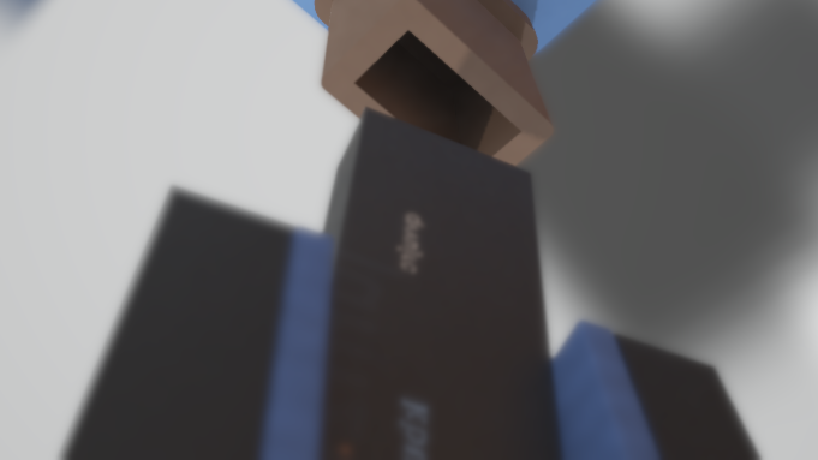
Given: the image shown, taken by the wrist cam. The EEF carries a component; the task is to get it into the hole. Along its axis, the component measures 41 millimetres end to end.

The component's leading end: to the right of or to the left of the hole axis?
Left
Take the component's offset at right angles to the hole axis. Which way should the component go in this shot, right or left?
It should go right.
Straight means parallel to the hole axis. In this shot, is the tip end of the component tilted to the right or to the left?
It's tilted to the right.
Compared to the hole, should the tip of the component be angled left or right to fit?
Left.
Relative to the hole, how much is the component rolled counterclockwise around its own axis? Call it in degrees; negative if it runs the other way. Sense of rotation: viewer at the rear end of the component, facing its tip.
21
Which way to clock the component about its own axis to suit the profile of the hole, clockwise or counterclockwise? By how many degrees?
Clockwise, 21°
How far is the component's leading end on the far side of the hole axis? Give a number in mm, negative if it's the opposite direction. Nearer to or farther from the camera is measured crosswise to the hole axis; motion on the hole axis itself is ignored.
-0.4
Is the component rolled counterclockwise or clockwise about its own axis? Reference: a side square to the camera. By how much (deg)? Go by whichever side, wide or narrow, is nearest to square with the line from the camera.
Clockwise, 22°
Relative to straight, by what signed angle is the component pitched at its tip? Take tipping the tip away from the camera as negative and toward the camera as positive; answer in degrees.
+4°
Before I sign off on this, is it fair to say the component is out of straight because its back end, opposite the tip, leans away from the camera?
Yes
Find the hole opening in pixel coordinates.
(438, 107)
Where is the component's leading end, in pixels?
(432, 167)
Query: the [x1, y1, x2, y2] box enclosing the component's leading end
[336, 104, 531, 225]
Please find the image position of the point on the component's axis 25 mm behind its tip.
(416, 433)
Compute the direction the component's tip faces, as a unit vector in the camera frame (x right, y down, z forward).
[0.10, -0.55, 0.83]
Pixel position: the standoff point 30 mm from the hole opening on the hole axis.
(470, 333)
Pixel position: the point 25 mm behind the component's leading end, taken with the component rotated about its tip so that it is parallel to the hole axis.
(459, 409)
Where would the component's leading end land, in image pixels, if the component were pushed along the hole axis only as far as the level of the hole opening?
(425, 105)
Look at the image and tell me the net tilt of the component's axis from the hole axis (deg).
7°
